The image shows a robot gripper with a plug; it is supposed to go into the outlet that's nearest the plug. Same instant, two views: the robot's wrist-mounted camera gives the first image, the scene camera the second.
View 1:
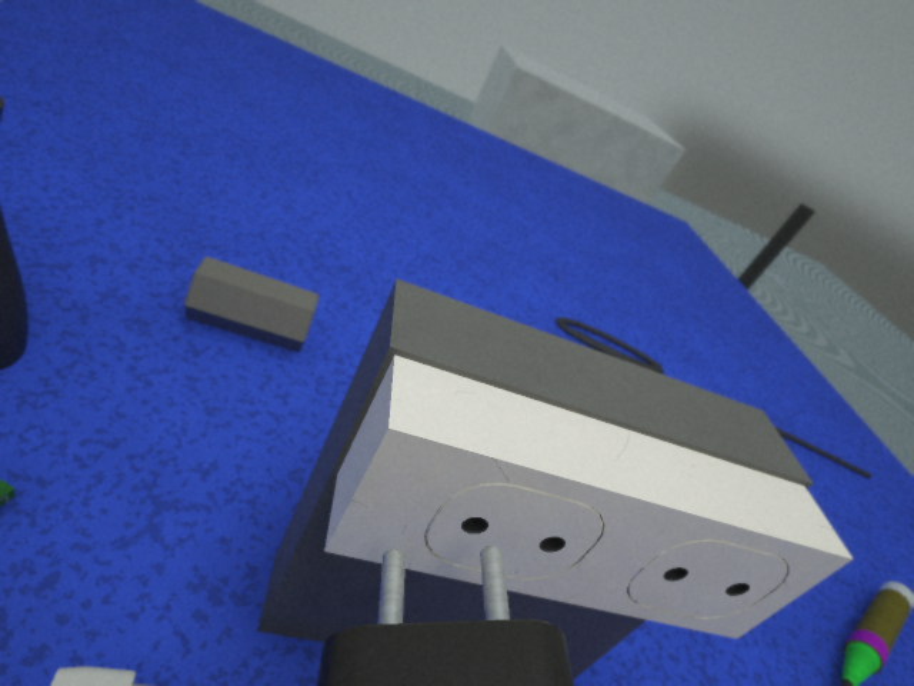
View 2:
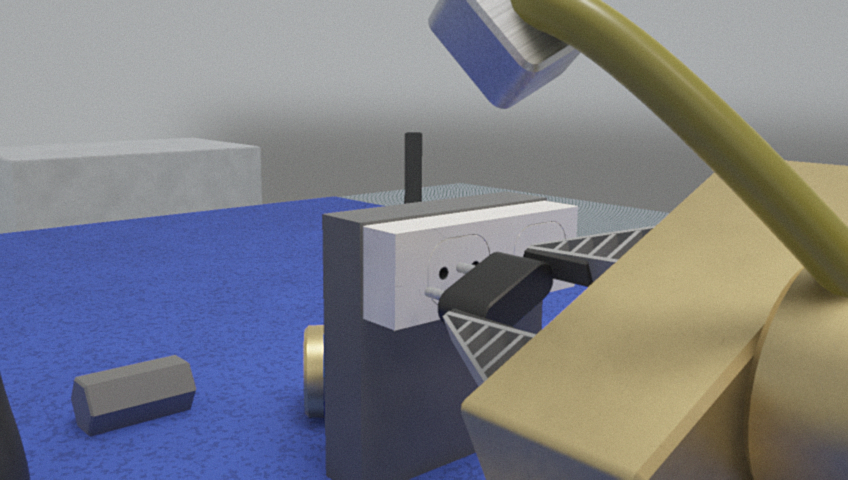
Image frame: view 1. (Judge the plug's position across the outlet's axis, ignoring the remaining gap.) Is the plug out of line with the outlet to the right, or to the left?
left
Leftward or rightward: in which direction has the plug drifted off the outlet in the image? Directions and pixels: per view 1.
Leftward
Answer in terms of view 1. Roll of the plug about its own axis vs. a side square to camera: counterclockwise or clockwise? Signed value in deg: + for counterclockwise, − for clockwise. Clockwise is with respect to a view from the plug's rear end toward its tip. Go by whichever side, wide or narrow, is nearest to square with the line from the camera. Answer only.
0
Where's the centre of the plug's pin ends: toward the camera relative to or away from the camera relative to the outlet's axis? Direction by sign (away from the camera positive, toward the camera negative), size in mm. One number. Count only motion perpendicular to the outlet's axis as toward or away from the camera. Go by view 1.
-8.4
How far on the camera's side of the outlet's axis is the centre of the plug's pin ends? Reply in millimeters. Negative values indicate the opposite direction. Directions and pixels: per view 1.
8.4
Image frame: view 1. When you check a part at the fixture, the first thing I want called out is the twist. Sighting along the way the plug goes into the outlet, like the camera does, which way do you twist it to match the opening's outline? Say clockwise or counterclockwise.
clockwise
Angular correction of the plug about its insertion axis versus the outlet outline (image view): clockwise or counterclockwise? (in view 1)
clockwise
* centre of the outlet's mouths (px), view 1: [514, 535]
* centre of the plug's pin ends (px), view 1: [442, 552]
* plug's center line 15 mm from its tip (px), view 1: [444, 629]
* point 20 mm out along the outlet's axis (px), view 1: [527, 627]
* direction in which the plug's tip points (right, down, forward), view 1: [-0.04, -0.60, 0.80]
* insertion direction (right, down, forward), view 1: [-0.04, -0.60, 0.80]
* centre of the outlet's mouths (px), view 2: [459, 270]
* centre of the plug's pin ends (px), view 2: [443, 279]
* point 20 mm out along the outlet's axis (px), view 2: [492, 278]
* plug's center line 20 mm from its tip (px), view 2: [477, 288]
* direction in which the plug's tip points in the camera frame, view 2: [-0.66, -0.15, 0.74]
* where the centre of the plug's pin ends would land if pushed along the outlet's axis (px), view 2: [430, 275]
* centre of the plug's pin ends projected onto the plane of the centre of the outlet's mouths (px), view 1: [441, 516]
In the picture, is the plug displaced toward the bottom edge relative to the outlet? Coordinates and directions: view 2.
Yes
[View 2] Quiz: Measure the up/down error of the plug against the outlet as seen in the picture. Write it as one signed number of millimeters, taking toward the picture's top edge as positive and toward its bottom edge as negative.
-5.5 mm
